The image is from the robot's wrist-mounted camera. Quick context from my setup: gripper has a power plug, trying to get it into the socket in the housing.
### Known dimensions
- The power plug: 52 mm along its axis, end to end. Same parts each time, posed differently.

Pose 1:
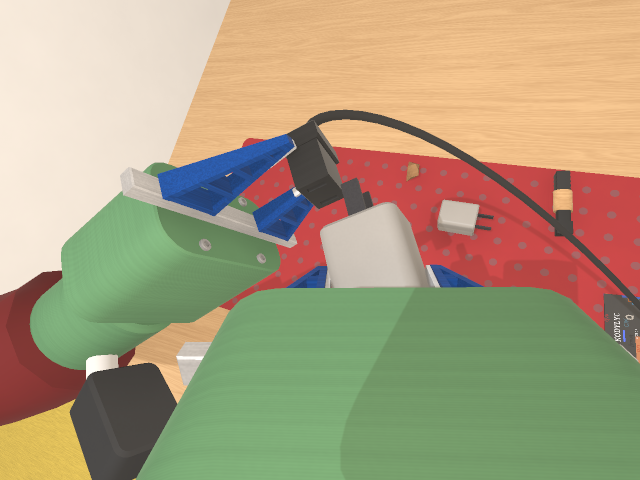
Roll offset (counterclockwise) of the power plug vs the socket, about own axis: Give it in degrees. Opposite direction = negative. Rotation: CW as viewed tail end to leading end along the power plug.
4
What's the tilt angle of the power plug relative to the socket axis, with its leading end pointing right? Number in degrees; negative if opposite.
4
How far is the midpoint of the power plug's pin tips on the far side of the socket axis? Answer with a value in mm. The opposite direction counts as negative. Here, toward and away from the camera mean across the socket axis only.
-3.1
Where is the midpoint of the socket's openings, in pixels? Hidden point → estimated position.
(323, 193)
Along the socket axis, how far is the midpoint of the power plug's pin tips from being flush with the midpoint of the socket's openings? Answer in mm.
4.1 mm

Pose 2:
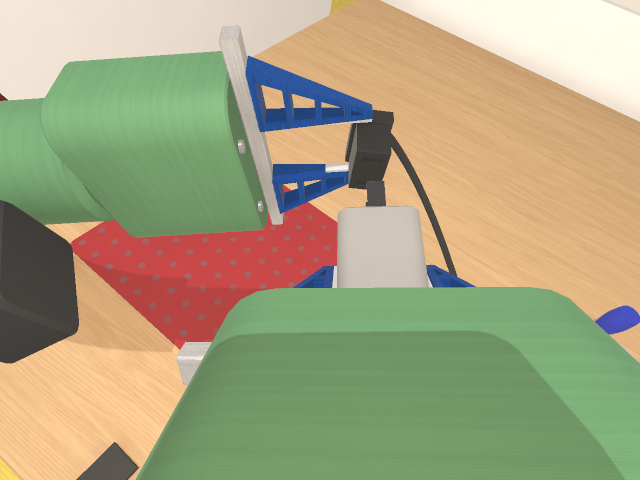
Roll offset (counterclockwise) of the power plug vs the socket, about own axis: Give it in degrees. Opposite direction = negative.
10
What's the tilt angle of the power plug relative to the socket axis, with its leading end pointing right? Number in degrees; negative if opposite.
-1
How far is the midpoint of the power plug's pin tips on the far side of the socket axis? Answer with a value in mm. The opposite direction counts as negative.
-0.3
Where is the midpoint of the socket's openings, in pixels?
(368, 172)
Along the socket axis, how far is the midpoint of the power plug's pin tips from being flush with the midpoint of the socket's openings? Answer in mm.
11.0 mm
